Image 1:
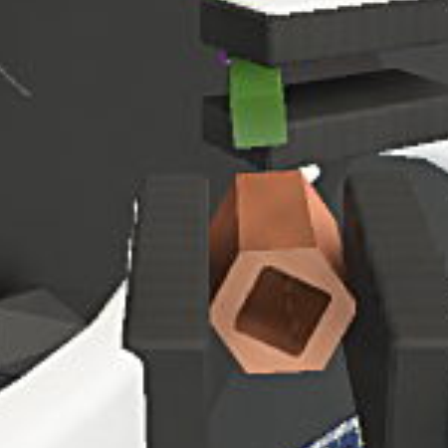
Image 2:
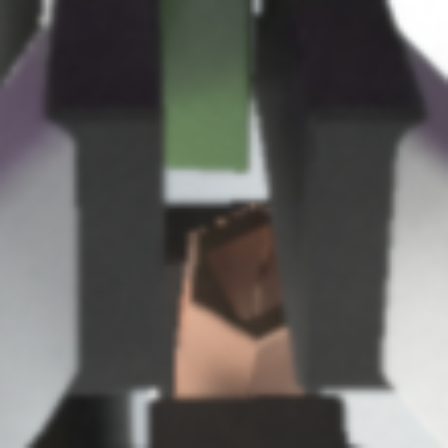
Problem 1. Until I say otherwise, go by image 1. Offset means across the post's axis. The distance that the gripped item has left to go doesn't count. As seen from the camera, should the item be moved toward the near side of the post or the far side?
near

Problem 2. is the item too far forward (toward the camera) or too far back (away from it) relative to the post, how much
too far back, 4 mm

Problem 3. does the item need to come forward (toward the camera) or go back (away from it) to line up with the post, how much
forward, 4 mm

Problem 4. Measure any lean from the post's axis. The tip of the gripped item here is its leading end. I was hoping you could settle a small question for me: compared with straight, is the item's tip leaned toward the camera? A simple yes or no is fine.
No

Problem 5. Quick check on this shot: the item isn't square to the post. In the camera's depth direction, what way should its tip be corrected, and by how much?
Toward the camera, 5°

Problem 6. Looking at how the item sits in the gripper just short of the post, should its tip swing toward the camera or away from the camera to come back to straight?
Its tip should swing 5° toward the camera.

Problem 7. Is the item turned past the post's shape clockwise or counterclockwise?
clockwise
